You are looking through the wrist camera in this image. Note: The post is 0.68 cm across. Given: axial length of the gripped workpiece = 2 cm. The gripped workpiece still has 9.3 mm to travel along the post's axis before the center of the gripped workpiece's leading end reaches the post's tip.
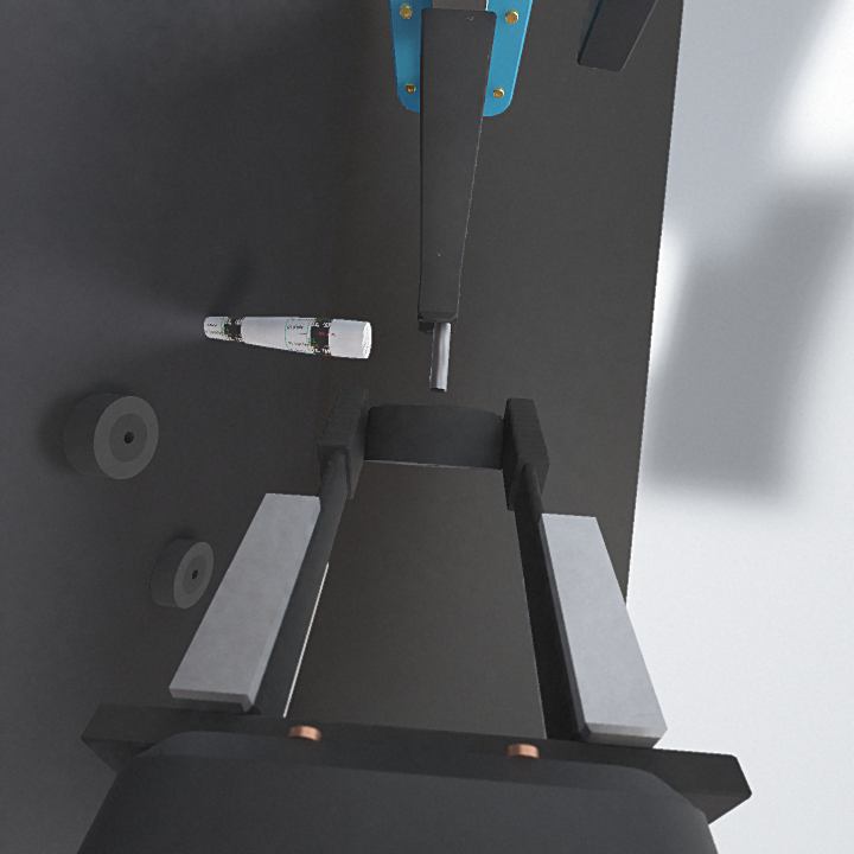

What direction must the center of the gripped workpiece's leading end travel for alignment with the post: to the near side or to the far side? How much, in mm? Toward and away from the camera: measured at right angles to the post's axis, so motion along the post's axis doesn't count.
Unclear from this view: somewhere between 7.0 mm to the near side and 3.0 mm to the far side. A closer look or another angle would help.
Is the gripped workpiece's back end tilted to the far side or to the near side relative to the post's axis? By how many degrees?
0°
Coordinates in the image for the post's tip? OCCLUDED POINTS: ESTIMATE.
[437, 391]
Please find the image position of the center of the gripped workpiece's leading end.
[436, 414]
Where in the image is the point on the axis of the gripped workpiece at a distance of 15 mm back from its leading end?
[433, 453]
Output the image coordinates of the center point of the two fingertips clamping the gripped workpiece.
[435, 417]
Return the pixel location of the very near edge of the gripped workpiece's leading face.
[436, 403]
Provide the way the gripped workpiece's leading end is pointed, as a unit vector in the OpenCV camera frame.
[0.07, -0.99, 0.11]
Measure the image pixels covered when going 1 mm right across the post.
2.6
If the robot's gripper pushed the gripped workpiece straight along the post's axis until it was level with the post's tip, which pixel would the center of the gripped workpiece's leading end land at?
[437, 391]
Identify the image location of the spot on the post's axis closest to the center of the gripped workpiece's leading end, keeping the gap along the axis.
[436, 414]
